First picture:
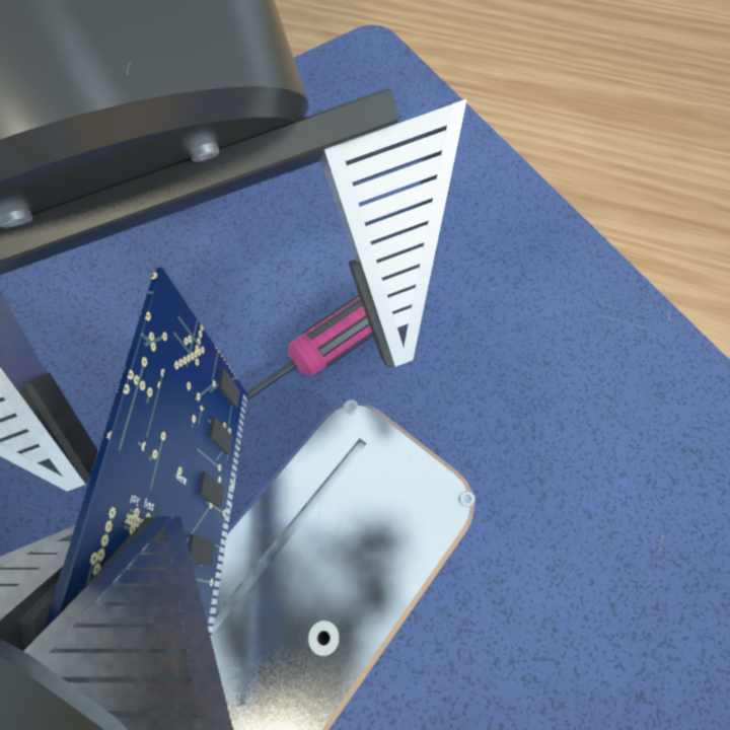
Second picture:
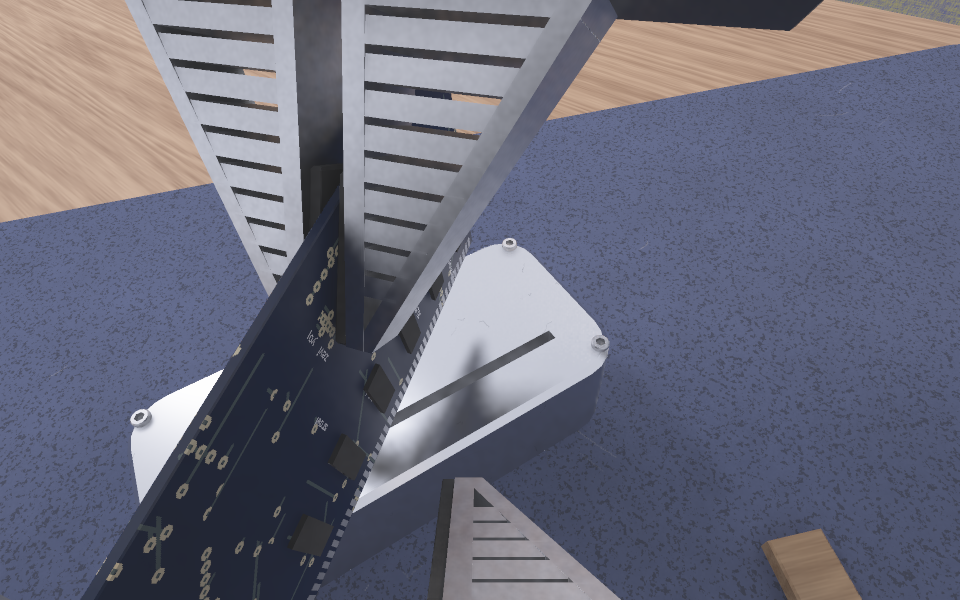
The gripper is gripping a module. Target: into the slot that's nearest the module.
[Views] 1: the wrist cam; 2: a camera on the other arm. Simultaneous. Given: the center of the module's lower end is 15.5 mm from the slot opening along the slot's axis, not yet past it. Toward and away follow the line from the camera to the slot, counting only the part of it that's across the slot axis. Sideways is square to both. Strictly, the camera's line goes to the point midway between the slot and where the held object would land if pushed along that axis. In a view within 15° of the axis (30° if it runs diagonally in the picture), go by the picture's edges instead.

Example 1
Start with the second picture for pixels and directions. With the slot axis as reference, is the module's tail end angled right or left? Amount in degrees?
Left, 5 degrees
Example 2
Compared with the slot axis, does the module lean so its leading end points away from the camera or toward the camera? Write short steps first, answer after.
If it were straight, the module would be seen about 30° from end-on
It's seen about 22° from end-on
Its tail end leans 30 - 22 = 8° toward the camera, so its leading end points away from the camera
=> Away
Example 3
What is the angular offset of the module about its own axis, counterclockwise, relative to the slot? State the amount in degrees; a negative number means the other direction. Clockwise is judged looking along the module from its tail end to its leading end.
39
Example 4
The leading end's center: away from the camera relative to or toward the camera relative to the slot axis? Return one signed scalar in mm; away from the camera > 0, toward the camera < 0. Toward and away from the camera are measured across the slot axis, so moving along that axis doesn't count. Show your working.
The second picture: leading end at [393, 410], slot at [390, 421]
The first picture: leading end at [220, 562], slot at [255, 572]
Let g be the gap along the axis, d the offset away from the second picture's camera, and s the offset to the right in the second picture
s ≈ 1.6 mm
In the second picture it looks 1.8 mm out along the axis: 0.49 g + 0.87 d - 0.01 s = 1.8
In the first picture it looks 8.3 mm out along the axis: 0.25 g - 0.47 d + 0.85 s = 8.3
Solving: g = 15.4 mm, d = -6.6 mm
=> -6.6
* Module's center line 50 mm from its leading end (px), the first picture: [117, 529]
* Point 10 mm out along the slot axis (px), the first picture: [246, 575]
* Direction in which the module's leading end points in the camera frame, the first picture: [0.07, 0.49, 0.87]
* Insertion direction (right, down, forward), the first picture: [0.02, 0.35, 0.94]
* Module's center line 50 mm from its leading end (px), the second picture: [320, 300]
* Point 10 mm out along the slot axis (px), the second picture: [382, 402]
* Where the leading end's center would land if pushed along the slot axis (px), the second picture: [405, 440]
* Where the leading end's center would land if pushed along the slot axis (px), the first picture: [237, 559]
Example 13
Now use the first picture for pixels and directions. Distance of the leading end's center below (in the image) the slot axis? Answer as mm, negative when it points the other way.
-4.7
